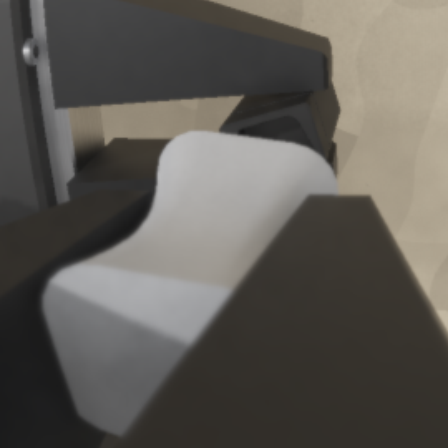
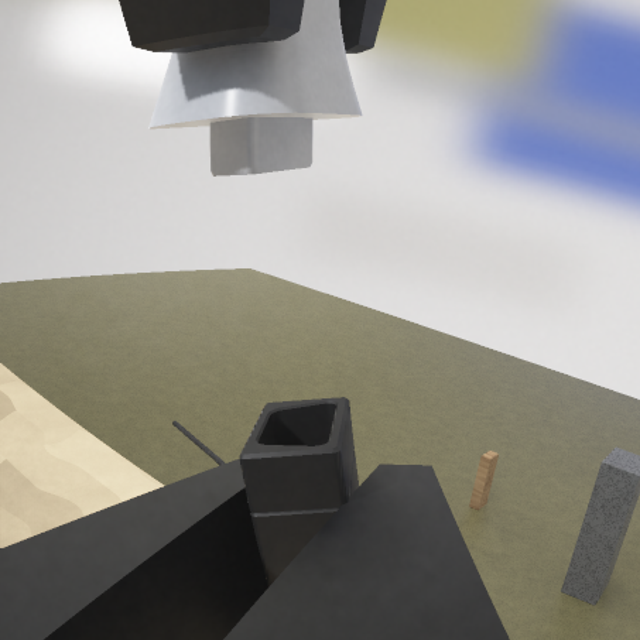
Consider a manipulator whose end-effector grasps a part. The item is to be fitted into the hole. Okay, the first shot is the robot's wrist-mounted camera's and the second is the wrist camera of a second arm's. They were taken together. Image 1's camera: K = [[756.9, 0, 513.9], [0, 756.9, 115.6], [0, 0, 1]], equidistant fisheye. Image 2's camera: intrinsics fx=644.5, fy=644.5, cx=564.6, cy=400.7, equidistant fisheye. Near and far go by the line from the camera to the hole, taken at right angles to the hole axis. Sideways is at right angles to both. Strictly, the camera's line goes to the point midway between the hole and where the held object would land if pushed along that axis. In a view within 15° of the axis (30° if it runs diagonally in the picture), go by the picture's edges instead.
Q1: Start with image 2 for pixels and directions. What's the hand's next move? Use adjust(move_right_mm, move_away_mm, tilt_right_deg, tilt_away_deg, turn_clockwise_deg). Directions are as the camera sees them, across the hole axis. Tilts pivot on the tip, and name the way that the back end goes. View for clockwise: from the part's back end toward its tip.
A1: adjust(1.9, -3.9, -1, 3, -22)
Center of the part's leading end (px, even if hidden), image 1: (255, 189)
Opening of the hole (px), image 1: (272, 145)
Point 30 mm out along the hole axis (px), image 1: (236, 217)
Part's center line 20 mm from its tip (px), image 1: (217, 263)
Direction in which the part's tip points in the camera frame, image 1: [-0.10, -0.32, 0.94]
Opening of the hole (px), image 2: (297, 423)
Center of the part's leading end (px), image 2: (259, 171)
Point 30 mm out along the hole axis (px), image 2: (276, 158)
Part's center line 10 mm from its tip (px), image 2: (259, 83)
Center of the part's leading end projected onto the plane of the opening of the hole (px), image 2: (280, 413)
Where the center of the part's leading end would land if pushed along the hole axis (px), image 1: (286, 126)

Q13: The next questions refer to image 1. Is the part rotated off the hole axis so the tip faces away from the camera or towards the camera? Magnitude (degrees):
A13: 3° towards

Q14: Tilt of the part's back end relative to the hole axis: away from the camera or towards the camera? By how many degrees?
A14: 3° away
